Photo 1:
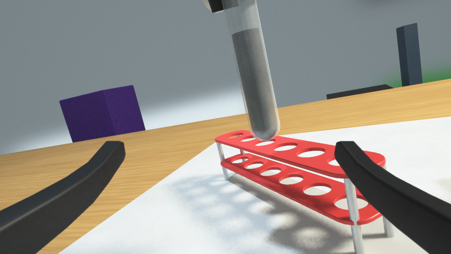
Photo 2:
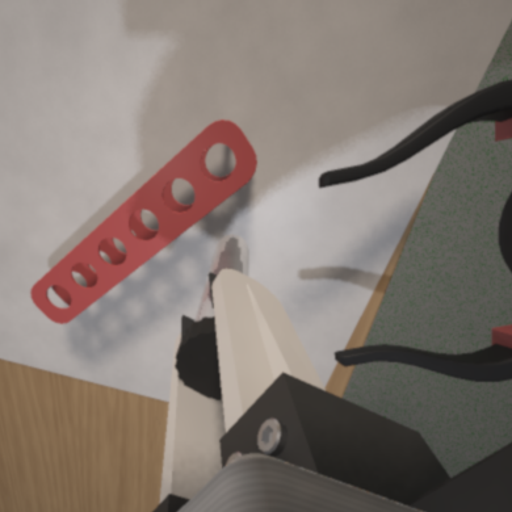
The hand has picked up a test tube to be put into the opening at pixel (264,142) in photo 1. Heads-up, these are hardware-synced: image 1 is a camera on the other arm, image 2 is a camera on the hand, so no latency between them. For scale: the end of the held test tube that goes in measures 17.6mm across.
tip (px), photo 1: [267, 140]
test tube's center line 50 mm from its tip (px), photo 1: [249, 52]
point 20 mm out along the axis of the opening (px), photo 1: [260, 119]
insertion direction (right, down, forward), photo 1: [0.22, 0.96, 0.18]
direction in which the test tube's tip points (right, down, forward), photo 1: [0.22, 0.96, 0.17]
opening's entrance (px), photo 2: [112, 252]
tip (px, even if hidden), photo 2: [232, 246]
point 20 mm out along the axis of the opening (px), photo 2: [100, 261]
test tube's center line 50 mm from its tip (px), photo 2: [227, 281]
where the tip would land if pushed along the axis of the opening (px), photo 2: [233, 236]
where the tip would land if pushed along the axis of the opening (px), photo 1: [274, 175]
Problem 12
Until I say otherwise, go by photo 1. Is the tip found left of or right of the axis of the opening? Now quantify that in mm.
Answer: right, 2 mm
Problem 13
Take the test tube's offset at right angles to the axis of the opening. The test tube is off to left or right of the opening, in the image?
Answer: Right
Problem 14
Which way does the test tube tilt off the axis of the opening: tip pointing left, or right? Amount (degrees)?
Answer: 0 deg
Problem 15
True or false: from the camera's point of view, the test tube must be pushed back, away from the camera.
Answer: True
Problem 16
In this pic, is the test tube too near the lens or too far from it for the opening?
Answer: Too near
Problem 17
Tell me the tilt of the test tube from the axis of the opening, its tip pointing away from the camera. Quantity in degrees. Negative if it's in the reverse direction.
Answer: 0
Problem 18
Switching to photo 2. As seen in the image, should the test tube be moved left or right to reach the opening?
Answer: Left
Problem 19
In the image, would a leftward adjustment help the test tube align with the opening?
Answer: Yes
